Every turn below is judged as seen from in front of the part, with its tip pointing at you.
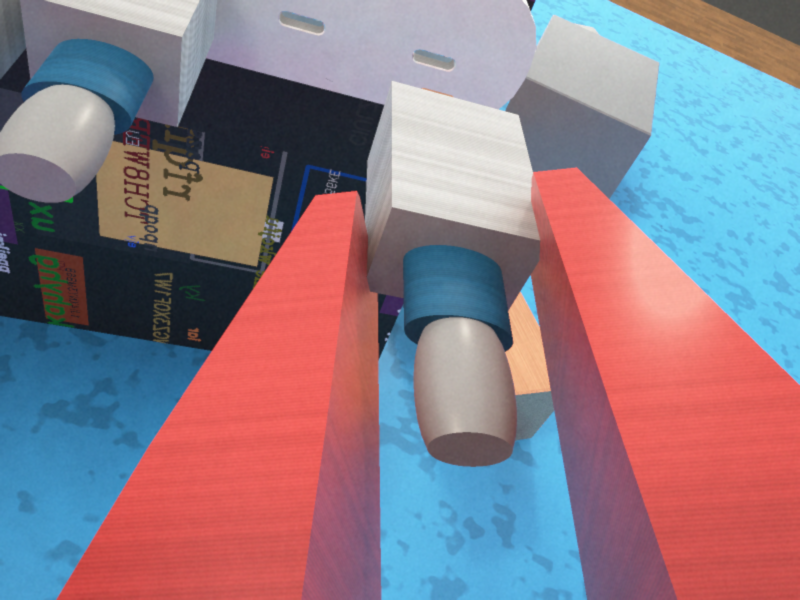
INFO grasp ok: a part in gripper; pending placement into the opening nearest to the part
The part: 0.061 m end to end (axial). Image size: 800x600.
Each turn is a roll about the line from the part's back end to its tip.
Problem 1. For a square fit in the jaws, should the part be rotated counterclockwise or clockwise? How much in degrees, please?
Clockwise, 24 degrees
